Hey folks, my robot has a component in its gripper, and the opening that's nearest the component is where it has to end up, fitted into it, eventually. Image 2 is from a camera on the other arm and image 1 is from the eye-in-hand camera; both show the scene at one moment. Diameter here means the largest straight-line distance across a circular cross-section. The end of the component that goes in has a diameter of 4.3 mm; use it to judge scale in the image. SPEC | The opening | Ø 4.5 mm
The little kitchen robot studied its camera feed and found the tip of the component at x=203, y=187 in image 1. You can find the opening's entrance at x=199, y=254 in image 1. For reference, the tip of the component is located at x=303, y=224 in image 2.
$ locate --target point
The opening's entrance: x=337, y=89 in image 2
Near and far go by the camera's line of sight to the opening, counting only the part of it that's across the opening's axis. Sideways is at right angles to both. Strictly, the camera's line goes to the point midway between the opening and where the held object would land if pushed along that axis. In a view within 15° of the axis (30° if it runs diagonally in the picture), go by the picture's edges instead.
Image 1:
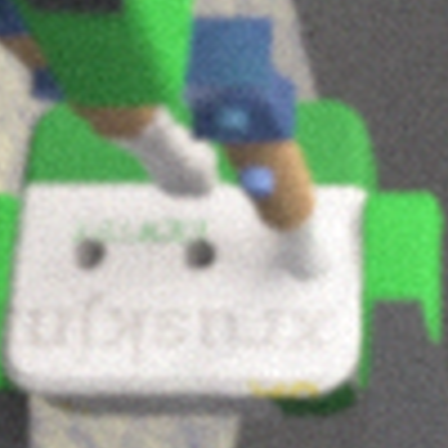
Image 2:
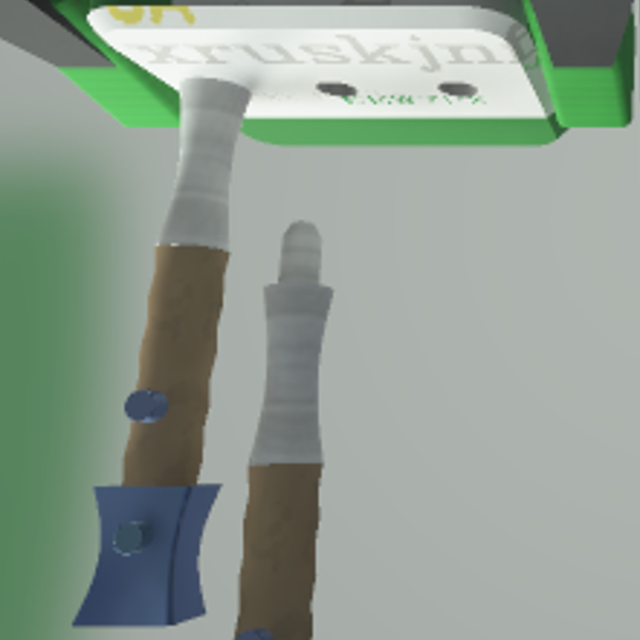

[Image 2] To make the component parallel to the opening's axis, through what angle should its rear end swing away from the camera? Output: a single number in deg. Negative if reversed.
5
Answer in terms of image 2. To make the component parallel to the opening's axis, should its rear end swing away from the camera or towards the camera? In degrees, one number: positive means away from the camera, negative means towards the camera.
5
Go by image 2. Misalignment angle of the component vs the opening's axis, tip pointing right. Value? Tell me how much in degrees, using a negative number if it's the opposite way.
-2
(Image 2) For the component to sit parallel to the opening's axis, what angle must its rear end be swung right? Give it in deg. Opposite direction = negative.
-2
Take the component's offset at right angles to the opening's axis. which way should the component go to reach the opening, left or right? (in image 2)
right
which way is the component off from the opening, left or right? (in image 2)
left
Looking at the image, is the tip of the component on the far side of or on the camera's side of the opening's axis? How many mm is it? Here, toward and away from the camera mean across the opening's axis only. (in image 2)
far side, 4.4 mm
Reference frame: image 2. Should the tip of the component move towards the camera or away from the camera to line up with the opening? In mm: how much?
towards, 4.4 mm
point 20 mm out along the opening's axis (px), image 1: x=160, y=199
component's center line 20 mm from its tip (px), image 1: x=146, y=130
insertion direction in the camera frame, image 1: [0.00, 0.32, 0.95]
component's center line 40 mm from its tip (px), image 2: x=276, y=598
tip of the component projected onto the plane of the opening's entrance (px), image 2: x=317, y=99
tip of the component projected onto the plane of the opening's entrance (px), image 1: x=230, y=231
